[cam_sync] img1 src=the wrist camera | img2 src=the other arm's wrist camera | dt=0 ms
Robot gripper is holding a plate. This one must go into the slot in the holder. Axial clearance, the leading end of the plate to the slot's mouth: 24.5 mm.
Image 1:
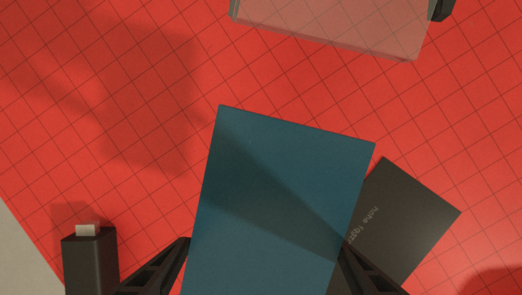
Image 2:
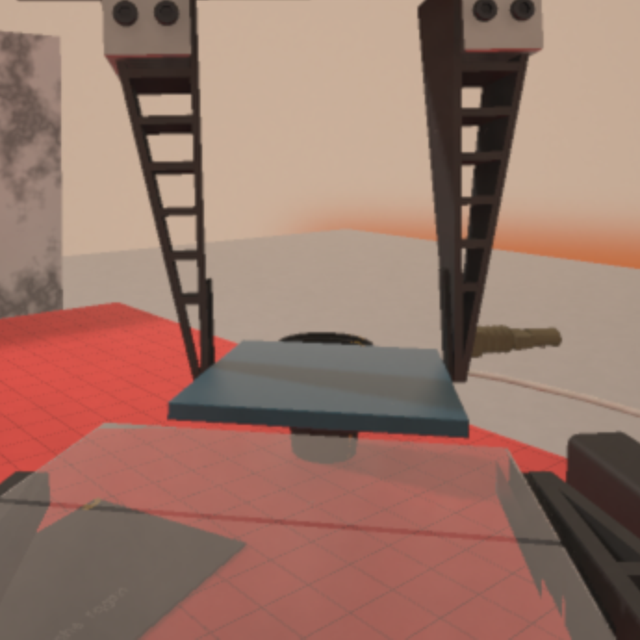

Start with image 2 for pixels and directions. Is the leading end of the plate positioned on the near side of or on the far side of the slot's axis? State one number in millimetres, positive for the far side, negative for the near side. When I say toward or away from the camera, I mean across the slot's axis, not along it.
0.5

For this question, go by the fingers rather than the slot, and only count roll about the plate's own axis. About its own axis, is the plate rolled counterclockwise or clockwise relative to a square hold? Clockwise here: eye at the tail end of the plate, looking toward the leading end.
Counterclockwise

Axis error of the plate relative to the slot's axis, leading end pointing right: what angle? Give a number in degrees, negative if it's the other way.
0

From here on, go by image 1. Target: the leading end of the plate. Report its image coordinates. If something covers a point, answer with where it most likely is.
x=296, y=123

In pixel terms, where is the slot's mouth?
x=319, y=40

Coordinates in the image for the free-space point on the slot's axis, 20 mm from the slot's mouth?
x=300, y=109

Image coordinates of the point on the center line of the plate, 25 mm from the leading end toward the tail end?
x=276, y=197

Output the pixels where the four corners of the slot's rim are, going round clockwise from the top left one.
x=233, y=18, x=408, y=60, x=402, y=62, x=235, y=22

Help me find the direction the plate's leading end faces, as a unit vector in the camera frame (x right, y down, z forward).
[0.23, -0.95, -0.20]

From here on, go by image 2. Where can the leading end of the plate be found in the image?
x=314, y=420

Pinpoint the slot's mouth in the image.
x=298, y=462

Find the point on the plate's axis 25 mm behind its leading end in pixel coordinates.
x=325, y=388

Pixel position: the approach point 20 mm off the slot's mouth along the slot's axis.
x=312, y=423

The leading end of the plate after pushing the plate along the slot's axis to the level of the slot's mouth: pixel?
x=298, y=466

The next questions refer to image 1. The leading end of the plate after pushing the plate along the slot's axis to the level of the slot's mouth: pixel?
x=318, y=40

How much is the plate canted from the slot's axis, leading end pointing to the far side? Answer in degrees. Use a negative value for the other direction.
0
